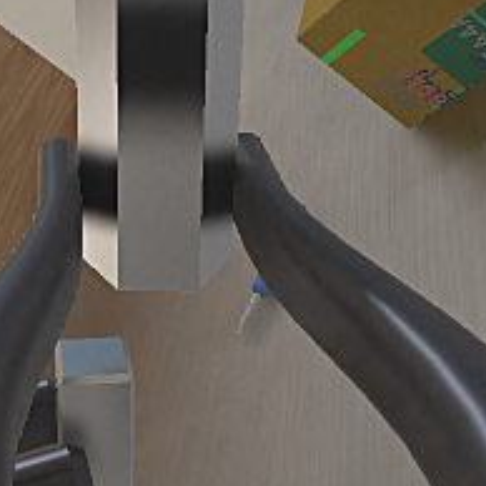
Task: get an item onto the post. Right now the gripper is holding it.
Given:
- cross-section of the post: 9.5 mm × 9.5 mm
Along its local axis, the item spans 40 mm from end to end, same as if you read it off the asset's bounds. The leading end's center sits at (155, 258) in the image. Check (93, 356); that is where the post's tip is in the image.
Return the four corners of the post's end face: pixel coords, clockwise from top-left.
(59, 339), (121, 336), (128, 373), (63, 376)
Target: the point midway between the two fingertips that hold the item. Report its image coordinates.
(148, 164)
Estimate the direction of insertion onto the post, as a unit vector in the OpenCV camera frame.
[0.02, 0.92, 0.39]
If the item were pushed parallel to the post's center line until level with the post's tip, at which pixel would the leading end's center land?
(154, 327)
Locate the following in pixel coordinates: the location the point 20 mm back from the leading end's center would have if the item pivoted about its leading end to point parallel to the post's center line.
(157, 112)
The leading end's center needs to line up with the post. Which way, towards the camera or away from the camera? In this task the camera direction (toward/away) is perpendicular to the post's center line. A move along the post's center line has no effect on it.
Towards
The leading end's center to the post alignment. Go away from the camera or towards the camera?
Towards
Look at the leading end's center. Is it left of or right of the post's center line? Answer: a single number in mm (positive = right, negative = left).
8.0
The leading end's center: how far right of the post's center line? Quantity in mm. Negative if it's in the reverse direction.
8.0
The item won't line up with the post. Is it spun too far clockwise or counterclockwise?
It's spun 24° too far counterclockwise.
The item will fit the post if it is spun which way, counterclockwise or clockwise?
clockwise
